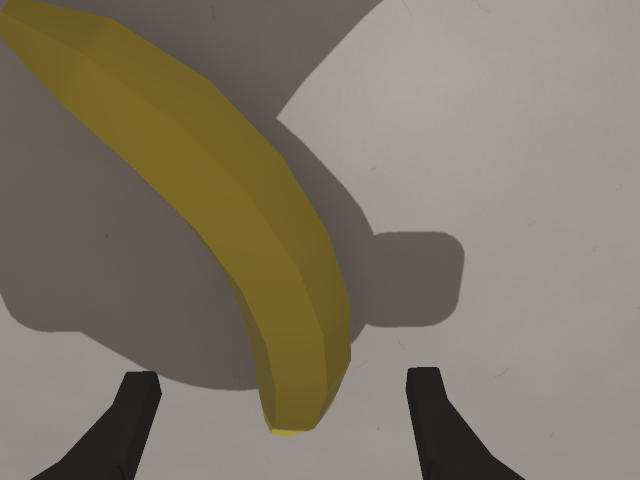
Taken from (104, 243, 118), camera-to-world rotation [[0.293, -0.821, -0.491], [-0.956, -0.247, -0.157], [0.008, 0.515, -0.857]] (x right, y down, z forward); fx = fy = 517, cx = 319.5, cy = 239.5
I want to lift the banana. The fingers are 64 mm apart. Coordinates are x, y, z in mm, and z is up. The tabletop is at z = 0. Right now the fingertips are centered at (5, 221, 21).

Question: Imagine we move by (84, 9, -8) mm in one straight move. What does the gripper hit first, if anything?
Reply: The banana

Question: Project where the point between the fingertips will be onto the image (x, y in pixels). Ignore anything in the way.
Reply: (352, 38)
